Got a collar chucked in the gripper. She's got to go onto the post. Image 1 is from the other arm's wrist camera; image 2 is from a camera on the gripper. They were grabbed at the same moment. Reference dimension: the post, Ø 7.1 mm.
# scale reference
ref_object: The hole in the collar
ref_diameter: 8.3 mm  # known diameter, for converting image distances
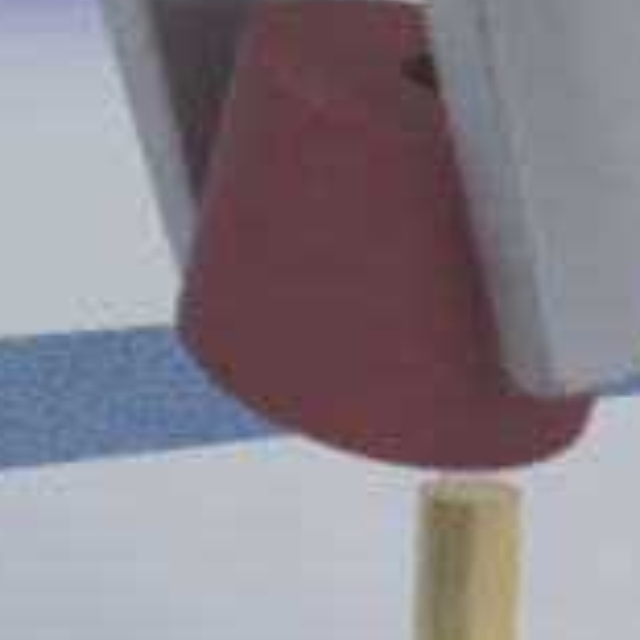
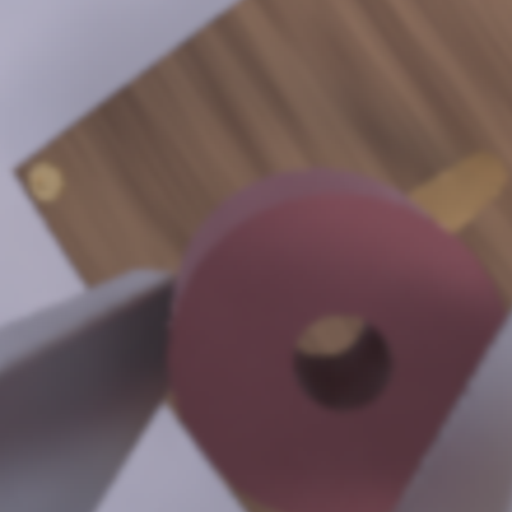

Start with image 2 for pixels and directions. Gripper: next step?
Swing the collar's back end 20.3° to the left, pivoting on its leading end. Shift the collar 3.9 mm to the right and 4.8 mm toward the top of the picture. Then push it straight on.
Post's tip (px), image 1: (469, 488)
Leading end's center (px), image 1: (383, 359)
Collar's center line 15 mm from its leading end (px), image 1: (440, 160)
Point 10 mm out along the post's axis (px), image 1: (474, 343)
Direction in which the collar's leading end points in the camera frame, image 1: [-0.26, 0.90, 0.36]
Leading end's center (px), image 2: (321, 314)
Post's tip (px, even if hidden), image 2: (379, 253)
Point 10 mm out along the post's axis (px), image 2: (355, 271)
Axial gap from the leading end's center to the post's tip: 8.6 mm
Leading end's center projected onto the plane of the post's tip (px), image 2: (344, 296)
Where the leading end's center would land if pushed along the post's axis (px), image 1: (379, 484)
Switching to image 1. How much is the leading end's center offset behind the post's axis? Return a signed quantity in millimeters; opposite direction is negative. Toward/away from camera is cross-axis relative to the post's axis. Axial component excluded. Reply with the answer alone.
0.2
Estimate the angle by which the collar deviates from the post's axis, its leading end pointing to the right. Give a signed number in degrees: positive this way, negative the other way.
-13.0
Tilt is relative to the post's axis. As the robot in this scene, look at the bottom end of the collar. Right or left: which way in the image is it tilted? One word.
left
